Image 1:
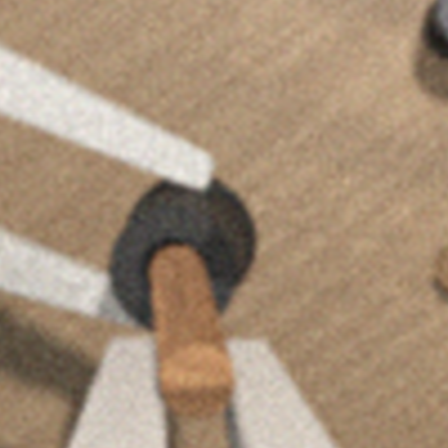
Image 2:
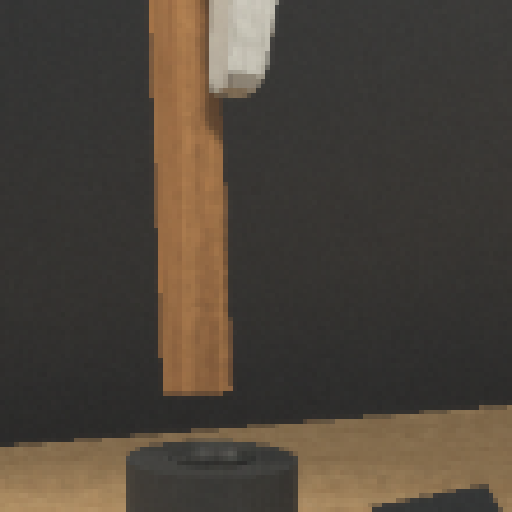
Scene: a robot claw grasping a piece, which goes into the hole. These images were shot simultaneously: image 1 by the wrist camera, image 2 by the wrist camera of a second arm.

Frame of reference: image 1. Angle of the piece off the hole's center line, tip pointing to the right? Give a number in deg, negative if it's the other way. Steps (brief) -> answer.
Tip at (177, 272)
50 mm back along its center line: (195, 366)
If it were straight, that would be at (130, 358)
The difference has a component of 64.9 px to the right
At about 9.33 px/mm, that's 64.9 / 9.33 = 7.0 mm
Its tail end leans asin(7.0 / 50) = 8° that way, so its tip points to the left
=> -8
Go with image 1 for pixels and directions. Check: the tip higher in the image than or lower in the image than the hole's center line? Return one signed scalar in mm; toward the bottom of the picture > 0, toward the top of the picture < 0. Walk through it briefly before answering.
Tip at (177, 272), hole at (172, 271)
Gap along the axis ≈ 7.4 mm
Pushed straight in, it lands at (182, 263)
Its miss has a component of 8.4 px toward the top of the picture
Scale that way ≈ 6.69 px/mm
Offset = 8.4 / 6.69 = 1.3 mm
=> -1.3
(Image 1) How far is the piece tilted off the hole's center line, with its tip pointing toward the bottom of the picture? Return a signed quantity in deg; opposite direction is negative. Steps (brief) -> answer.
Tip at (177, 272)
50 mm back along its center line: (195, 366)
If it were straight, that would be at (130, 358)
The difference has a component of 6.6 px toward the bottom of the picture
At about 9.27 px/mm, that's 6.6 / 9.27 = 0.7 mm
Its tail end leans asin(0.7 / 50) = 1° that way, so its tip points toward the top of the picture
=> -1
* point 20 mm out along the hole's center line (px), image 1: (157, 298)
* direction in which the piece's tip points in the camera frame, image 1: [-0.01, -0.07, 1.00]
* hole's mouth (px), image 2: (212, 458)
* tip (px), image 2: (197, 392)
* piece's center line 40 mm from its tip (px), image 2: (184, 34)
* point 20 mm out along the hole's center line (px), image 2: (213, 281)
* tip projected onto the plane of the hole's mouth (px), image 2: (196, 456)
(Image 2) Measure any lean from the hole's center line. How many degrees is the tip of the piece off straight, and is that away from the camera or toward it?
8°, toward the camera
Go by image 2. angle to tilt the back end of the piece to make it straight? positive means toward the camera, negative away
+8°
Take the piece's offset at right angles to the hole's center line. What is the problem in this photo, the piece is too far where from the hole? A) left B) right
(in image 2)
A
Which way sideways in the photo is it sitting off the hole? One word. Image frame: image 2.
left
